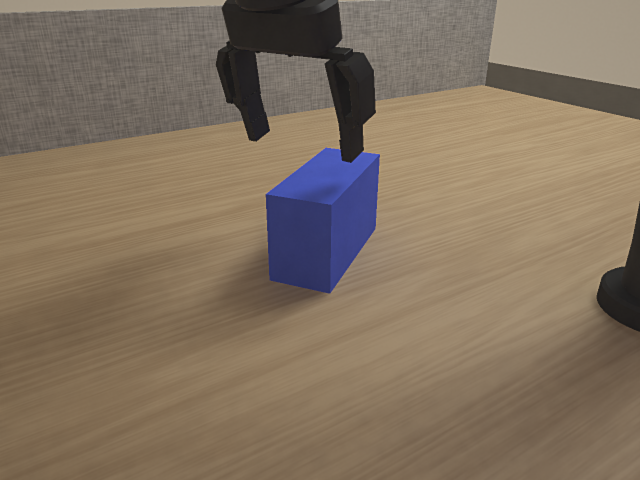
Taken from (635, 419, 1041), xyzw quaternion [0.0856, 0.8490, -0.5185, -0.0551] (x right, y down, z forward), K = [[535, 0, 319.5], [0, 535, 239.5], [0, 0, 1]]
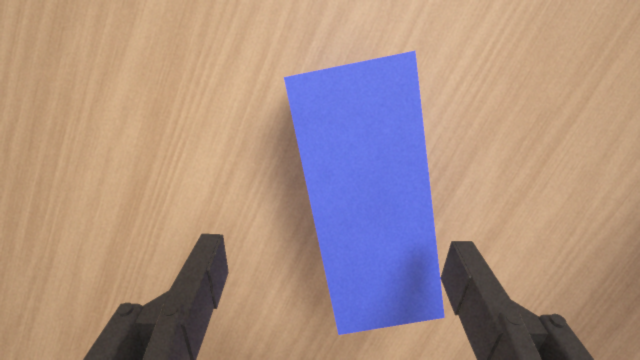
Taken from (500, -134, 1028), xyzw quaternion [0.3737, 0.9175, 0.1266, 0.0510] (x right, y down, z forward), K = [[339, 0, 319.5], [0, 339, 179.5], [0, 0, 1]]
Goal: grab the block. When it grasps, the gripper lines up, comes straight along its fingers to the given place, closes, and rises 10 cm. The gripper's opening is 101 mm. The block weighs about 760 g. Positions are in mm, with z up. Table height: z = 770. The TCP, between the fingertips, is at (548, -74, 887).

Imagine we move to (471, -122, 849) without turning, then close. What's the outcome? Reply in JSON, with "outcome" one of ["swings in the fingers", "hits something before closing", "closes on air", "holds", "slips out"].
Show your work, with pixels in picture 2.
Open fingertips: (276, 56) and (477, 63)
Their height above the table: 79 mm
Way in: clear.
The fingers overlap it by 14 mm from their tips.
Width at the pads: 64 mm
Once gripped, the pads press on it about 5° from head-on.
Weight: about 760 g
Center of mass: (362, 185)
That's more twist than the pads can resist.
Answer: {"outcome": "swings in the fingers"}

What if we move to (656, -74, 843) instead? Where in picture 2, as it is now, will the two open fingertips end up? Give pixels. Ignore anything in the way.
(133, 326) and (290, 330)

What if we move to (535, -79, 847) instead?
(254, 199) and (433, 204)
